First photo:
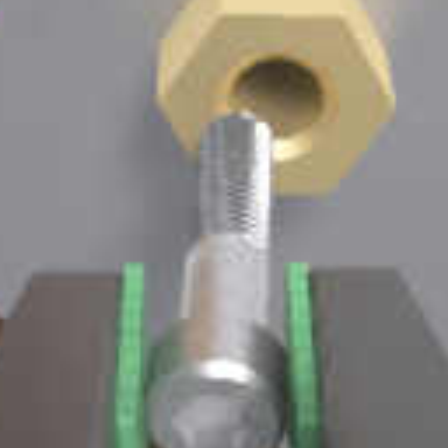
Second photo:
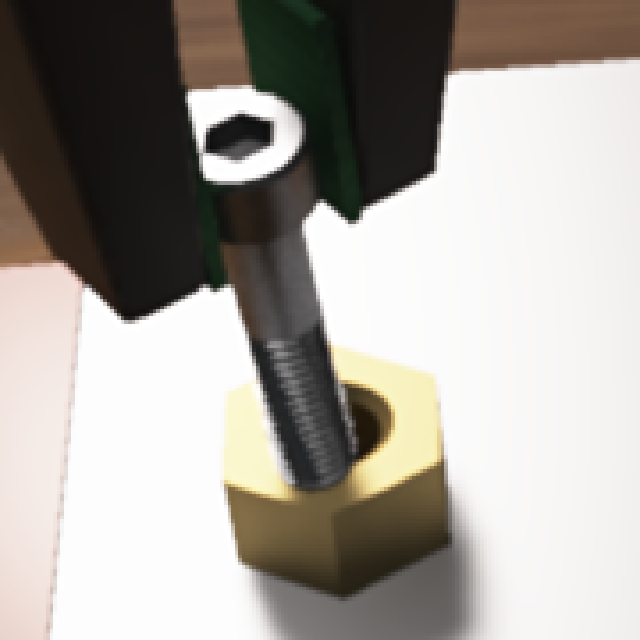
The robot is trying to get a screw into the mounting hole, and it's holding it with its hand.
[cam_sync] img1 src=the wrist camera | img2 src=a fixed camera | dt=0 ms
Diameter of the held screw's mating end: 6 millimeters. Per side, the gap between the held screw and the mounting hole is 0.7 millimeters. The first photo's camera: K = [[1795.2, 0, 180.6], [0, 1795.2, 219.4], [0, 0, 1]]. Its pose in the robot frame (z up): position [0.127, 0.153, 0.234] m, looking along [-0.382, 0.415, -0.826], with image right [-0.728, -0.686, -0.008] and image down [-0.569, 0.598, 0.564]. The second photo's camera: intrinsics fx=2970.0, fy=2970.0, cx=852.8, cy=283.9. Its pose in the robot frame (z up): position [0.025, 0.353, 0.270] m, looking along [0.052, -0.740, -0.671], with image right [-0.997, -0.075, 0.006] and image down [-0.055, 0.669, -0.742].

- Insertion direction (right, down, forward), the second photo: [-0.01, 0.74, 0.67]
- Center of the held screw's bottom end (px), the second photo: (316, 463)
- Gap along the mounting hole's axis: 0 mm
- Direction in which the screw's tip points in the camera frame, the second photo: [0.03, 0.70, 0.71]
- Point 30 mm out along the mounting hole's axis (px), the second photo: (280, 108)
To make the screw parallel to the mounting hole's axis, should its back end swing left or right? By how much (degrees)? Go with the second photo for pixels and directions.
3° right
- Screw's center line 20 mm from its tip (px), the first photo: (224, 302)
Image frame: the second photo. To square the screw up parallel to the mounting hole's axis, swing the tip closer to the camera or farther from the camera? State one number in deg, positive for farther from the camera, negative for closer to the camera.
-3
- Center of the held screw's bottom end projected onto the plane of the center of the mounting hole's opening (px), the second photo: (317, 466)
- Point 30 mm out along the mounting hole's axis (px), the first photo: (294, 351)
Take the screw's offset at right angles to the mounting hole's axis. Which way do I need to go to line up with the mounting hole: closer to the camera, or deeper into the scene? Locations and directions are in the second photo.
Deeper into the scene.
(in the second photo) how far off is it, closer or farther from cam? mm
closer, 4 mm
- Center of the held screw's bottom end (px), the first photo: (237, 142)
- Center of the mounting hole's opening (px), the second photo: (330, 425)
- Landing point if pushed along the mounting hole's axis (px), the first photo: (237, 140)
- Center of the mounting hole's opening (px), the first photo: (276, 106)
